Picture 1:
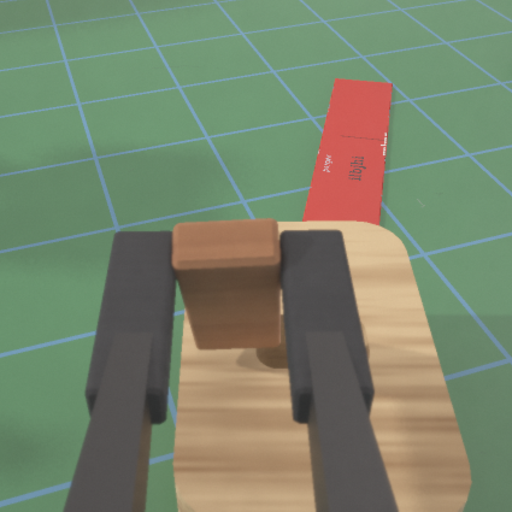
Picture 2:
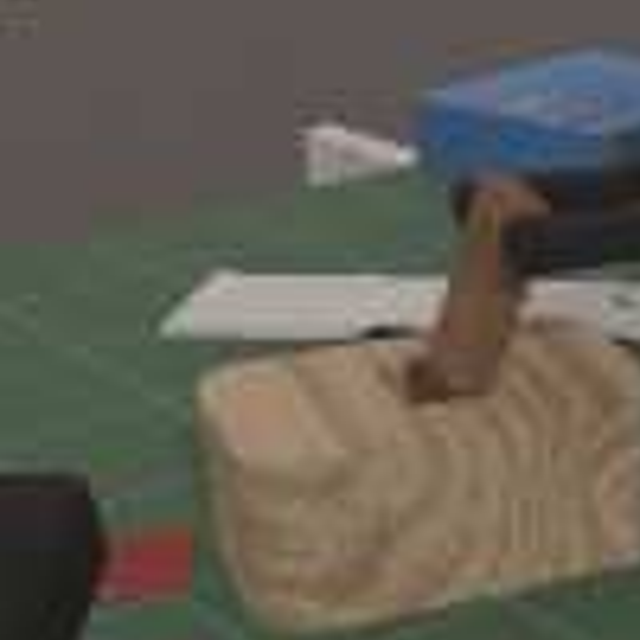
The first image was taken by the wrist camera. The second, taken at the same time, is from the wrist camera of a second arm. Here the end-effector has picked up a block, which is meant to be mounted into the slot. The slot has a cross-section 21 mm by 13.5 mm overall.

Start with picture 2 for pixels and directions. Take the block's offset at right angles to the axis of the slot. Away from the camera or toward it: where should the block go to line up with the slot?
Away from it

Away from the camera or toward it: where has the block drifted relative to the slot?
Toward it

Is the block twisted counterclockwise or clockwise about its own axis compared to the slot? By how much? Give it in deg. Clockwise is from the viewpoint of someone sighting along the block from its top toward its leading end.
counterclockwise, 0.7°

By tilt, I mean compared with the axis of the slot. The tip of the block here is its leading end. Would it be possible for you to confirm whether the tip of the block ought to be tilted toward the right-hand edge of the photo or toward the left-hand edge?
It ought to be tilted toward the right-hand edge.

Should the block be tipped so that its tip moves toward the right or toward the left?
Its tip should move toward the right.

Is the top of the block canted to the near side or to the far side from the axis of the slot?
far side
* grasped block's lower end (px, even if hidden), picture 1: (237, 330)
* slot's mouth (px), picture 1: (311, 340)
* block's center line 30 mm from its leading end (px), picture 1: (226, 250)
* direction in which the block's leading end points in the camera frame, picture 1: [0.08, 0.52, 0.85]
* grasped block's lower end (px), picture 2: (457, 378)
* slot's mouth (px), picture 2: (423, 380)
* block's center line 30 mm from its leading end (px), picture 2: (511, 207)
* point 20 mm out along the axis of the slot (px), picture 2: (415, 269)
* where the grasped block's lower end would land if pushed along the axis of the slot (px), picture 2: (459, 406)
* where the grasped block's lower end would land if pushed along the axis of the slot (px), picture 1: (238, 349)

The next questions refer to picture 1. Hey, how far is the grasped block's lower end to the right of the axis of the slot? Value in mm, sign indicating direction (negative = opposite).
-13.6

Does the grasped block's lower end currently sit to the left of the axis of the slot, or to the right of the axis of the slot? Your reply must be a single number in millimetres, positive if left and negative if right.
13.6
